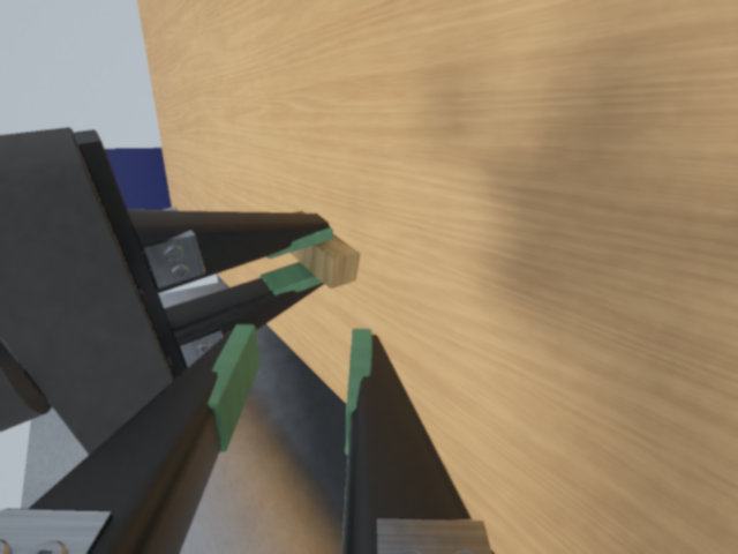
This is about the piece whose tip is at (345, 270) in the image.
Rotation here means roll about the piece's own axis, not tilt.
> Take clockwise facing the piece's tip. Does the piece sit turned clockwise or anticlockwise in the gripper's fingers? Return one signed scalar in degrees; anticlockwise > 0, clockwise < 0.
-8
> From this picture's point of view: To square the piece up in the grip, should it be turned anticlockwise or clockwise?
Anticlockwise
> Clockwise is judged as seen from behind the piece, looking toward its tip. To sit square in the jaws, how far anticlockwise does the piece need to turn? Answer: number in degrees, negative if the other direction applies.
-8
